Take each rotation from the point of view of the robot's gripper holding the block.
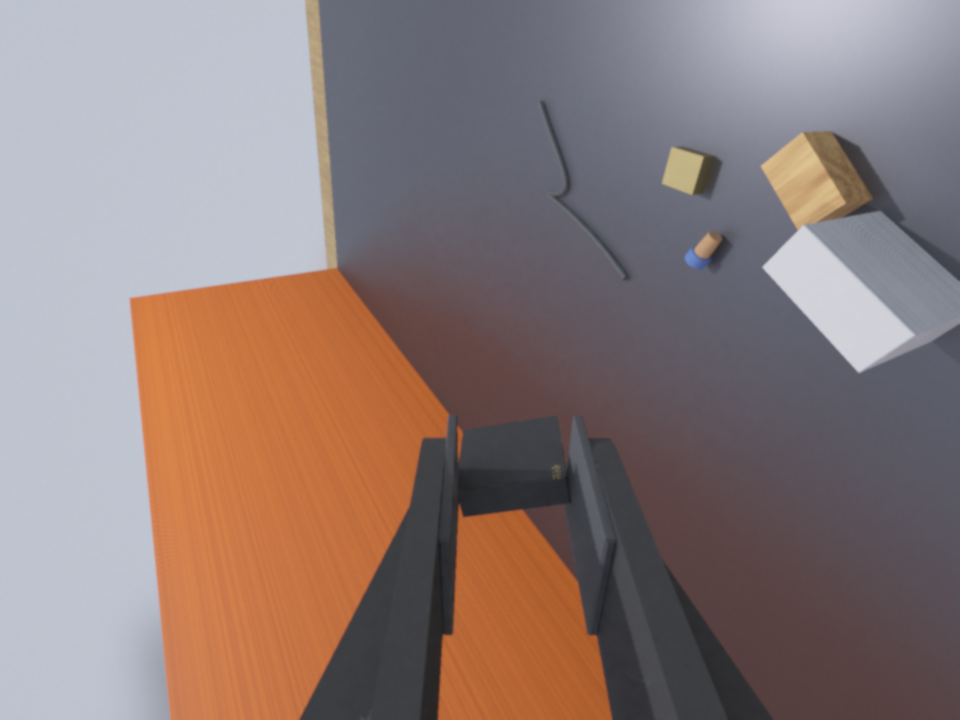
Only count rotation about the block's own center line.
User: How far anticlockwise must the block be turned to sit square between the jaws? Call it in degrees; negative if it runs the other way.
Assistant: -13
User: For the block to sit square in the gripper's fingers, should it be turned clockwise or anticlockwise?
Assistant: Clockwise
